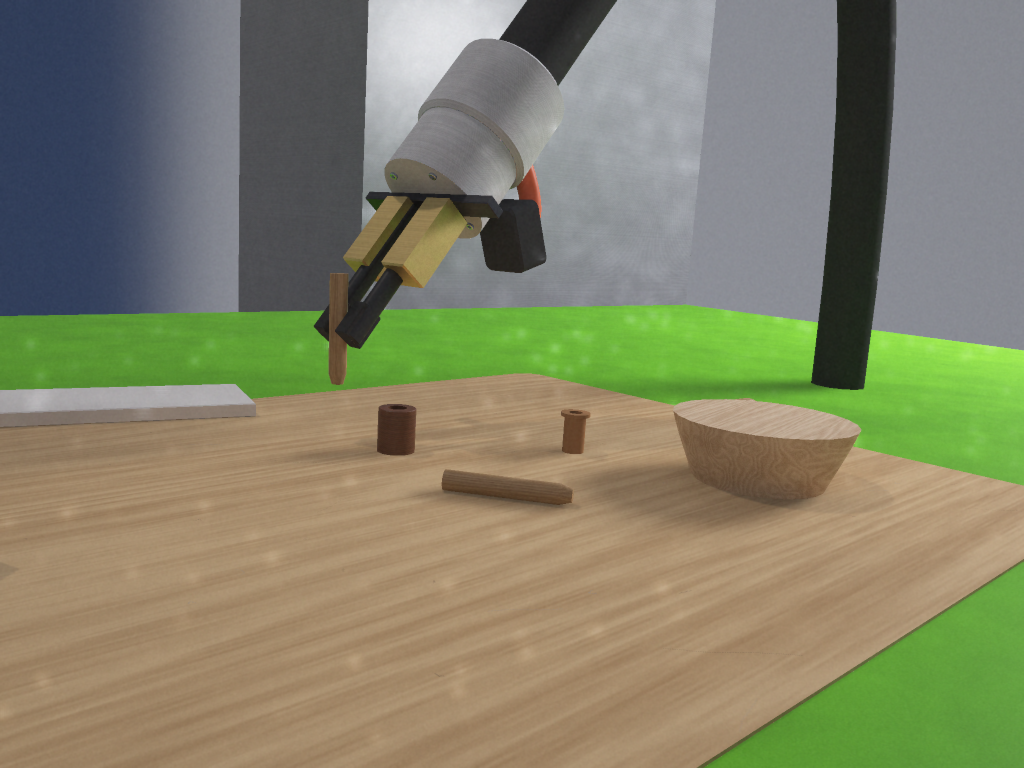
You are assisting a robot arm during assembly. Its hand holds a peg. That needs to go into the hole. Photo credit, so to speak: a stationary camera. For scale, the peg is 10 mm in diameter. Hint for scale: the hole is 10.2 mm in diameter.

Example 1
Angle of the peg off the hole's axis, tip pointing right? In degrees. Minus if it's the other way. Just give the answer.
1
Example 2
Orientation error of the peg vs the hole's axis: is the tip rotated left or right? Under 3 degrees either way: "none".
none
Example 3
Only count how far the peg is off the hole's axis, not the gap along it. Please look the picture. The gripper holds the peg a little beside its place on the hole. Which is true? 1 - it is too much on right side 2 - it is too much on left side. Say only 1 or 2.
2
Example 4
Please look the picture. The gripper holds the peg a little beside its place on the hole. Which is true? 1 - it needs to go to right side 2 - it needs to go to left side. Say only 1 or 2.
1
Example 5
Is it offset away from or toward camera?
Away
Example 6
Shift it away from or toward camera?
Toward
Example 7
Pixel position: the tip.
(337, 383)
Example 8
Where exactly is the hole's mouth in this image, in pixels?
(397, 407)
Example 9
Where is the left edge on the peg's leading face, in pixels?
(331, 383)
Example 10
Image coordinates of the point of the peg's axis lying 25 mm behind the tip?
(338, 339)
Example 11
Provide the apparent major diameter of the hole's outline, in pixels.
19
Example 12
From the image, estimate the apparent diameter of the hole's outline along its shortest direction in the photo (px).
4
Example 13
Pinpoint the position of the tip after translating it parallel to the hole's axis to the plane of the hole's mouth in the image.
(336, 397)
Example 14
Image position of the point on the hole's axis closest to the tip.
(398, 393)
